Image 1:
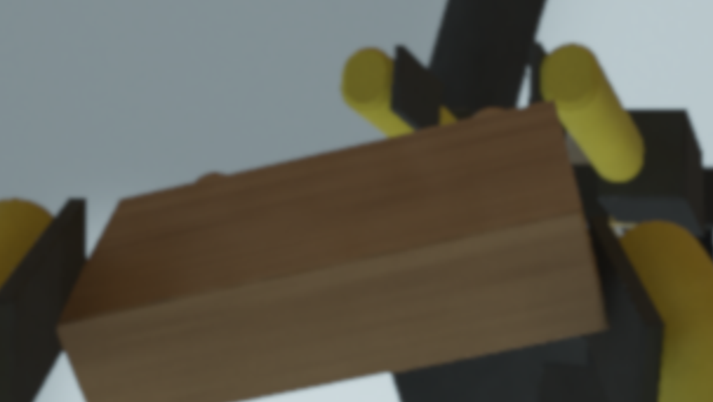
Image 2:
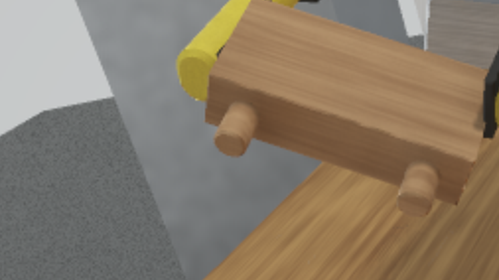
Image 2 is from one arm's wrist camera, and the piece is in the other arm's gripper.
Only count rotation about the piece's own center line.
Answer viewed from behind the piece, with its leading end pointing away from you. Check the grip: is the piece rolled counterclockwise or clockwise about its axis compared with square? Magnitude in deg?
17.5 degrees counterclockwise

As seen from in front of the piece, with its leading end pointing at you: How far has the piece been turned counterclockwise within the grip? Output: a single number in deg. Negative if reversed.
-17.5

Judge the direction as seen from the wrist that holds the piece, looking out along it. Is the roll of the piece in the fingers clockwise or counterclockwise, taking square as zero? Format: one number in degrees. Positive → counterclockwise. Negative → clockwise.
+17.5
